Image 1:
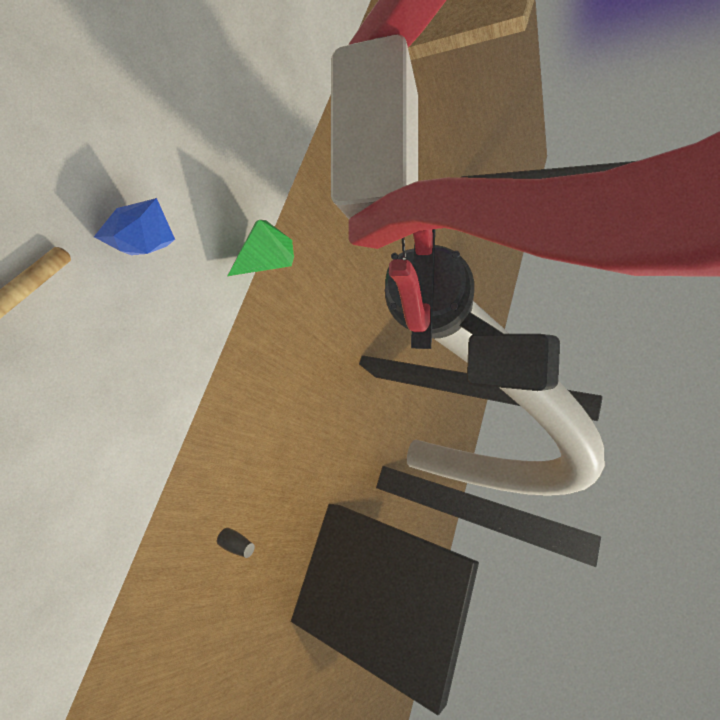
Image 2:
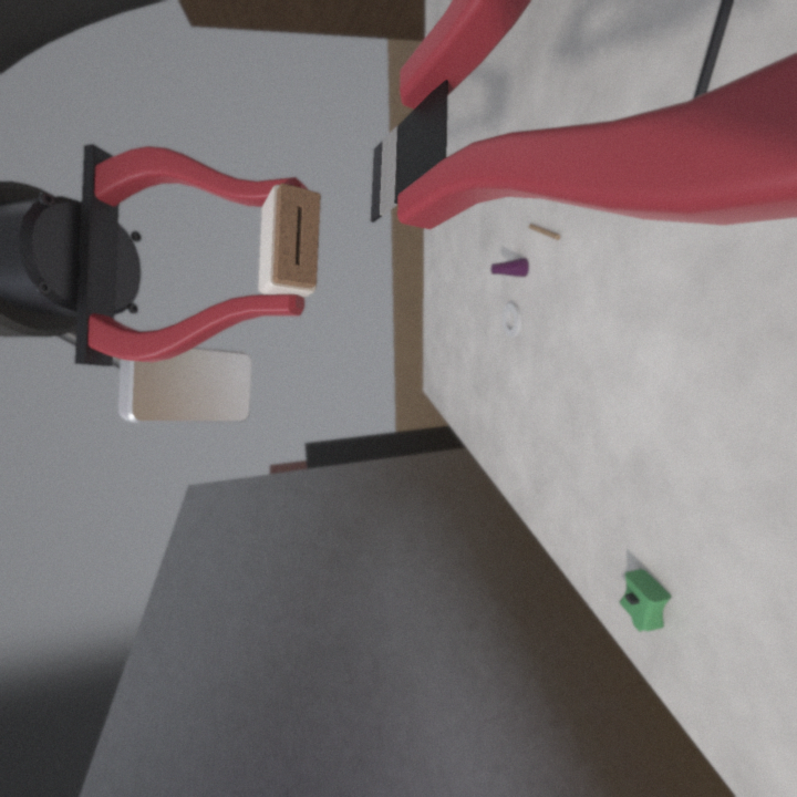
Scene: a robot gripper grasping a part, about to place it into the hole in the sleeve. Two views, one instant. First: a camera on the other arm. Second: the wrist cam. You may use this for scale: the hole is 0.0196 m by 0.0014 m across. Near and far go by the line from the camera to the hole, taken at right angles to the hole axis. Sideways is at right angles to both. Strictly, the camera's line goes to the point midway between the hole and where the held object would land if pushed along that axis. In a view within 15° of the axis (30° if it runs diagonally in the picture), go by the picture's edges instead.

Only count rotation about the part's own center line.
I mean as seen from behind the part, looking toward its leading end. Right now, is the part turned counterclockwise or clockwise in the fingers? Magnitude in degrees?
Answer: 6° clockwise

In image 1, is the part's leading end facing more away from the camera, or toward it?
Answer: Toward

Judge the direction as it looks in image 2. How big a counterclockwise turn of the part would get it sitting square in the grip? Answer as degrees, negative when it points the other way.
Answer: 6

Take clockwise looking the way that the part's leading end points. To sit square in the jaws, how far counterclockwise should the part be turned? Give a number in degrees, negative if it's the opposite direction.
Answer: 6

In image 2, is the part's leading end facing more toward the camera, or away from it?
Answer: Away
